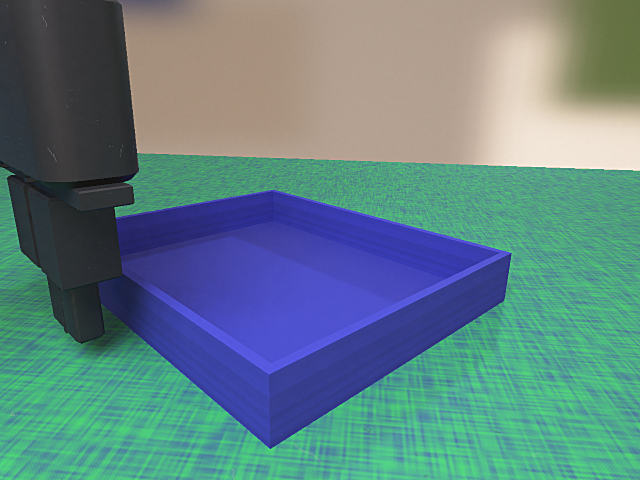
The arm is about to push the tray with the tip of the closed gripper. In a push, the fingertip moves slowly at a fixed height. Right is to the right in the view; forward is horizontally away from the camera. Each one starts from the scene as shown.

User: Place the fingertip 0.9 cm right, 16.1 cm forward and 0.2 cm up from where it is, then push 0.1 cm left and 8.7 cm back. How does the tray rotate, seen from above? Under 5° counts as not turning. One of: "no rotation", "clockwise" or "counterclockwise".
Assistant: counterclockwise

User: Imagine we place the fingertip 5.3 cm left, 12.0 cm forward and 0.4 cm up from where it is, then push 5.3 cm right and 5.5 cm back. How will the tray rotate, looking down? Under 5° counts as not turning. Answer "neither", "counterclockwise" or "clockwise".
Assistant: counterclockwise

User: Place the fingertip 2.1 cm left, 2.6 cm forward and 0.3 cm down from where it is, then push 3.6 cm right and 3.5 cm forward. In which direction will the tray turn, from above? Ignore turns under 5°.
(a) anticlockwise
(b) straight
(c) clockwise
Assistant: c

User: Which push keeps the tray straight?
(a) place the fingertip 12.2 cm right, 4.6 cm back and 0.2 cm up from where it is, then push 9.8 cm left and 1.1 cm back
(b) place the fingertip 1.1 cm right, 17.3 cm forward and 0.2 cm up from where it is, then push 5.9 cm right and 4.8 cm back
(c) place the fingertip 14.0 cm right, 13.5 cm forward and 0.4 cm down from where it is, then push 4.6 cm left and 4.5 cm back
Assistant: (c)

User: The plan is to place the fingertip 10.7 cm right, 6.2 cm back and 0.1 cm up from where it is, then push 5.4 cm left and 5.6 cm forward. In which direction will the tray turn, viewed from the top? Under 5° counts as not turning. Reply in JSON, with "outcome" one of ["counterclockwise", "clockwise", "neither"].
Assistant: {"outcome": "clockwise"}

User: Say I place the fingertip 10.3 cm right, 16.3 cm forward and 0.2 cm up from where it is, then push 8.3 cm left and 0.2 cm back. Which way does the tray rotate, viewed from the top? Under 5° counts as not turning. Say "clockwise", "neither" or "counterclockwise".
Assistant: counterclockwise

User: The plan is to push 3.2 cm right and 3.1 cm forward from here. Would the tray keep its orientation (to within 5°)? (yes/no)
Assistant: yes

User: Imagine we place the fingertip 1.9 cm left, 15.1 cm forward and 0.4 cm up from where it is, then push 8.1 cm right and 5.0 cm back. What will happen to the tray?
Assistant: It slides, and turns clockwise by about 10° (seen from above).

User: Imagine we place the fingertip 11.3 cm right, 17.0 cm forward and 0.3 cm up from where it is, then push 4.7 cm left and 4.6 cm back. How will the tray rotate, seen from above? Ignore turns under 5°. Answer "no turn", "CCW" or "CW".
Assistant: CCW
